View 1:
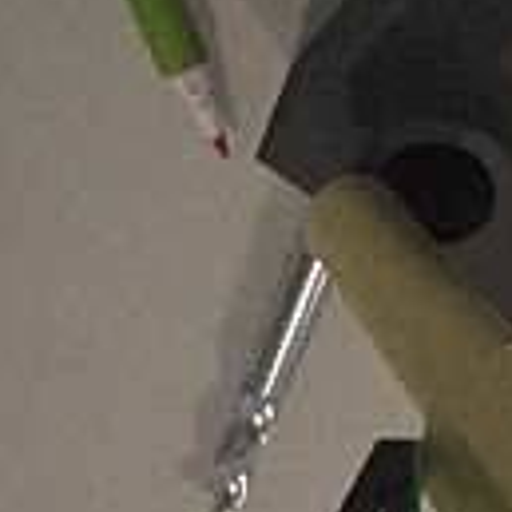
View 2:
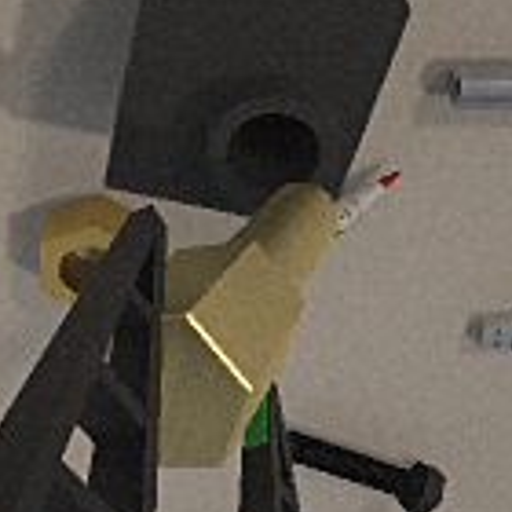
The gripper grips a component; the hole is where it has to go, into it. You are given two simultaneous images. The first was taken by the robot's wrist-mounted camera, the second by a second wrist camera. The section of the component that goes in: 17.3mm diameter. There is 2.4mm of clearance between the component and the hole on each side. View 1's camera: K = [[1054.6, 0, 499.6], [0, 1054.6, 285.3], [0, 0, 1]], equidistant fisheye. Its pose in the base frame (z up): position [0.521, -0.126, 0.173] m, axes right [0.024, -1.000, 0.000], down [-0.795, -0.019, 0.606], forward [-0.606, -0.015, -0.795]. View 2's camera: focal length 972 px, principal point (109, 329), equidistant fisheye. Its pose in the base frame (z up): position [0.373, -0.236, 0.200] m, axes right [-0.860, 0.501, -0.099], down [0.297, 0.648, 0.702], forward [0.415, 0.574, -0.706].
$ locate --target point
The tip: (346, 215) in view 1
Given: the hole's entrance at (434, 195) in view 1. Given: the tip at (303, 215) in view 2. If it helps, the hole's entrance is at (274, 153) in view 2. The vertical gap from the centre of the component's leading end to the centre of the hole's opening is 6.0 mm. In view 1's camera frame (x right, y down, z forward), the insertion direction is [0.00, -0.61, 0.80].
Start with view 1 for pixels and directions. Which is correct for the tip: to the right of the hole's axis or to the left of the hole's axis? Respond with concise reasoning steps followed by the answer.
Tip at (346, 215), hole at (434, 195)
Gap along the axis ≈ 6.0 mm
Pushed straight in, it lands at (350, 197)
Its miss has a component of 82.8 px left
Scale that way ≈ 5.56 px/mm
Offset = 82.8 / 5.56 = 14.9 mm
Answer: Left
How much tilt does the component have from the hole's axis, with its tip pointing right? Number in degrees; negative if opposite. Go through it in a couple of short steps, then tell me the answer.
Tip at (346, 215)
50 mm back along its center line: (465, 369)
If it were straight, that would be at (305, 415)
The difference has a component of 152.2 px right
At about 7.22 px/mm, that's 152.2 / 7.22 = 21.1 mm
Its tail end leans asin(21.1 / 50) = 25° that way, so its tip points left
Answer: -25
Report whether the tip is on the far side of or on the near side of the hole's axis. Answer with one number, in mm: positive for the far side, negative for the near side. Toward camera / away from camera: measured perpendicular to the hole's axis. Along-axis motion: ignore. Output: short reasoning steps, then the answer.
View 1: tip at (346, 215), hole at (434, 195)
View 2: tip at (303, 215), hole at (274, 153)
Let g be the gap along the axis, d the offset away from view 1's camera, and s the offset to the right in view 1
s ≈ -14.9 mm
In view 1 it looks 4.9 mm out along the axis: 0.54 g + 0.84 d + 0.06 s = 4.9
In view 2 it looks 14.9 mm out along the axis: 0.56 g - 0.17 d - 0.81 s = 14.9
Solving: g = 6.0 mm, d = 3.1 mm
Answer: 3.1
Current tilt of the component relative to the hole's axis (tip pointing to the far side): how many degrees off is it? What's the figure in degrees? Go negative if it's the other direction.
10
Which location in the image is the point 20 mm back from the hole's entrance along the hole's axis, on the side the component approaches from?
(428, 260)
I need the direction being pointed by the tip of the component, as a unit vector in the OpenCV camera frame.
[-0.44, -0.48, 0.76]
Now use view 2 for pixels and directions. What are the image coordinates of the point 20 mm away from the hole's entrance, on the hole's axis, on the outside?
(277, 206)
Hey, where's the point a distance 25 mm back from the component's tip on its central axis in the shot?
(279, 246)
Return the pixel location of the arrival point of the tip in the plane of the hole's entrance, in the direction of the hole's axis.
(302, 200)
